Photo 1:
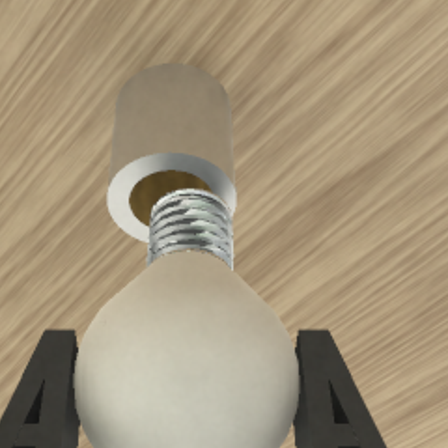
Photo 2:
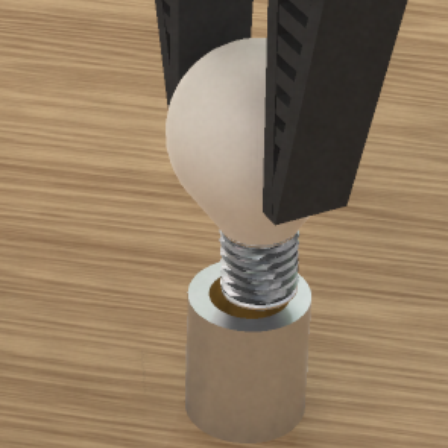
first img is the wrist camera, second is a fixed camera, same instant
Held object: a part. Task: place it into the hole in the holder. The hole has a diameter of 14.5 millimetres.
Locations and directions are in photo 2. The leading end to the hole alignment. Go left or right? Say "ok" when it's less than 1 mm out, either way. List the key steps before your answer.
Leading end at [259, 288], hole at [249, 294]
Gap along the axis ≈ 3.3 mm
Pushed straight in, it lands at [258, 304]
Its miss has a component of 9.6 px right
Scale that way ≈ 5.66 px/mm
Offset = 9.6 / 5.66 = 1.7 mm
Answer: Left
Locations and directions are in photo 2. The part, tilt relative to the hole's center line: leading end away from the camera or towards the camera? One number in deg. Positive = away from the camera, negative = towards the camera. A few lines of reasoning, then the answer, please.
Leading end at [259, 288]
30 mm back along its center line: [259, 143]
If it were straight, that would be at [266, 144]
The difference has a component of 0.6 px away from the camera
At about 3.16 px/mm, that's 0.6 / 3.16 = 0.2 mm
Its rear end leans asin(0.2 / 30) = 0° that way
Answer: 0
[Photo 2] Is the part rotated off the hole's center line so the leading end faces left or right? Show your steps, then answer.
Leading end at [259, 288]
30 mm back along its center line: [259, 143]
If it were straight, that would be at [266, 144]
The difference has a component of 6.8 px left
At about 5.91 px/mm, that's 6.8 / 5.91 = 1.2 mm
Its rear end leans asin(1.2 / 30) = 2° that way, so its leading end points right
Answer: Right
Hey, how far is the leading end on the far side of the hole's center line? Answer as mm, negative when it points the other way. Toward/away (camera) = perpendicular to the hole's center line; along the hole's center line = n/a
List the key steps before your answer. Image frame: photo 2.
Photo 2: leading end at [259, 288], hole at [249, 294]
Photo 1: leading end at [191, 215], hole at [171, 202]
Let g be the gap along the axis, d the offset away from photo 2's camera, and s the offset to the right in photo 2
s ≈ 1.7 mm
In photo 2 it looks 1.0 mm out along the axis: 0.81 g + 0.59 d = 1.0
In photo 1 it looks 3.3 mm across the axis (right is positive): -0.88 d + 0.47 s = 3.3
Solving: g = 3.3 mm, d = -2.8 mm
Answer: -2.8
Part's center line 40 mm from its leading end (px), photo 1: [185, 429]
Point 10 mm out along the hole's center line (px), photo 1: [170, 245]
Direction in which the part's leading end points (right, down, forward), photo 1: [0.02, -0.76, 0.65]
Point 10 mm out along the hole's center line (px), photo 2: [251, 247]
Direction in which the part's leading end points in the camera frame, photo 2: [0.00, 0.88, 0.47]
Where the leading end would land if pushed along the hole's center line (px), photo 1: [191, 202]
